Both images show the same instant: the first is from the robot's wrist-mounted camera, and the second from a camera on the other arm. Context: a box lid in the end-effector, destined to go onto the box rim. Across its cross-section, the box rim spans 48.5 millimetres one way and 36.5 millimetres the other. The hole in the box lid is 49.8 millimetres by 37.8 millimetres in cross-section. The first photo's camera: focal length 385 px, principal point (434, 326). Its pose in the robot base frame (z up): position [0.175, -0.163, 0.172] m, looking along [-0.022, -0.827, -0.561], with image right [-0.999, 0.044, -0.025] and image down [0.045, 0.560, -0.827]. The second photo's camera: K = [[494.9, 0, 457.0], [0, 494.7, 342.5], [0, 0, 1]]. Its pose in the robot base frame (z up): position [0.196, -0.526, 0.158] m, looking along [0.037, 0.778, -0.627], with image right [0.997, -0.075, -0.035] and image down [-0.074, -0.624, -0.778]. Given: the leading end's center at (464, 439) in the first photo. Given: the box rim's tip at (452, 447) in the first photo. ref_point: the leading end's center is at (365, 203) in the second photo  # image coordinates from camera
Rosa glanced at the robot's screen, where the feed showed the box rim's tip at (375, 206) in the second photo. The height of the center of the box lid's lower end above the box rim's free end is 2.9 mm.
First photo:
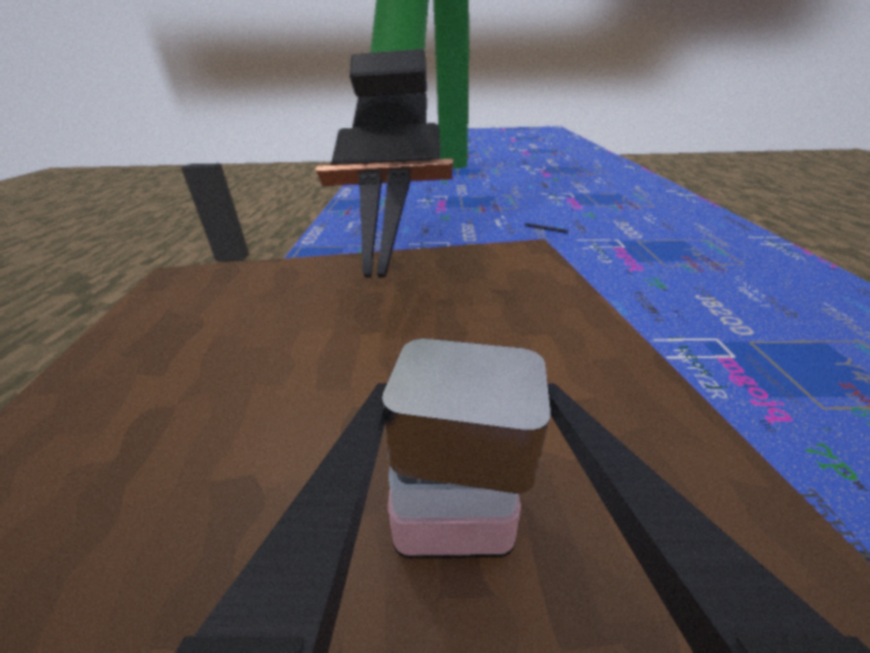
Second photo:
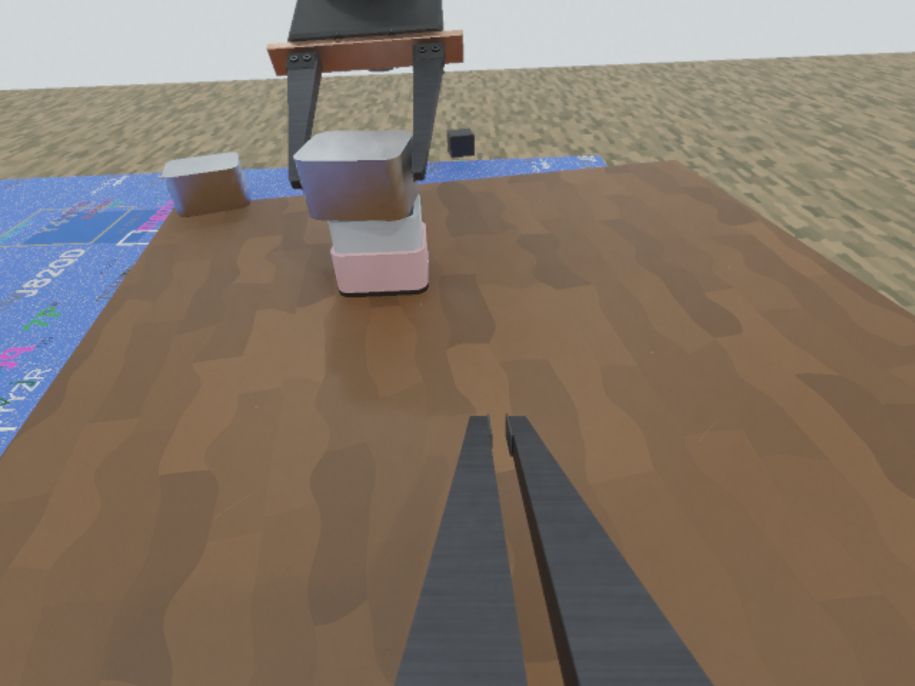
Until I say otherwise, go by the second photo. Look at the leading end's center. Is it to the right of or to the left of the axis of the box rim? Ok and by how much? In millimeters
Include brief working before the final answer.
Leading end at (365, 203), box rim at (375, 206)
Gap along the axis ≈ 2.9 mm
Pushed straight on, it lands at (366, 208)
Its miss has a component of 8.9 px to the left
Scale that way ≈ 1.83 px/mm
Offset = 8.9 / 1.83 = 4.9 mm
=> 4.9 mm left
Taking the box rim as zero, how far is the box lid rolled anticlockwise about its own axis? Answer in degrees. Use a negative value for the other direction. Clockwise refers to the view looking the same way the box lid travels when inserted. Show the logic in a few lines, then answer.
Across its leading end, its midline runs from (319, 202) to (414, 203)
Matched to the box rim, that would run from (316, 206) to (415, 199)
So it's rolled about 10° clockwise
=> -10
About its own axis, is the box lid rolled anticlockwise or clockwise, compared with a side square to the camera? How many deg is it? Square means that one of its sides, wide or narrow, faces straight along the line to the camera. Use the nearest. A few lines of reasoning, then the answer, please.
Across its leading end, its midline runs from (319, 202) to (414, 203)
Square to the camera, that would run from (315, 210) to (414, 195)
So it's rolled about 21° clockwise
=> 21 degrees clockwise
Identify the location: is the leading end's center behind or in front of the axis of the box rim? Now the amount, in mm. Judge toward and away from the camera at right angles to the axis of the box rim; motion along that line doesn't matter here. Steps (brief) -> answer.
The second photo: leading end at (365, 203), box rim at (375, 206)
The first photo: leading end at (464, 439), box rim at (452, 447)
Let g be the gap along the axis, d the offset away from the second photo's camera, and s the offset to the right in the second photo
s ≈ -4.9 mm
In the second photo it looks 2.4 mm out along the axis: 0.92 g + 0.39 d = 2.4
In the first photo it looks 3.1 mm out along the axis: 0.62 g - 0.77 d - 0.16 s = 3.1
Solving: g = 2.9 mm, d = -0.7 mm
=> 0.7 mm in front
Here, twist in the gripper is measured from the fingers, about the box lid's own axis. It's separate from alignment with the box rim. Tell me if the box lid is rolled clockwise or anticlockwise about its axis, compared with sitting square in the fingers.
Clockwise
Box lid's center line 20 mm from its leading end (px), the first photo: (466, 401)
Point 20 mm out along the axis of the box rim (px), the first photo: (452, 411)
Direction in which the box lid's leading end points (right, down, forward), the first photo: [0.00, 0.85, 0.53]
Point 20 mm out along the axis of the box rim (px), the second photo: (370, 170)
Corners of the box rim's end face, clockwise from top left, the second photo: (336, 195), (420, 191), (418, 218), (325, 222)
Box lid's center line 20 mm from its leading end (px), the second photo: (359, 167)
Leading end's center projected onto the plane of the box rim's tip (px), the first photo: (464, 444)
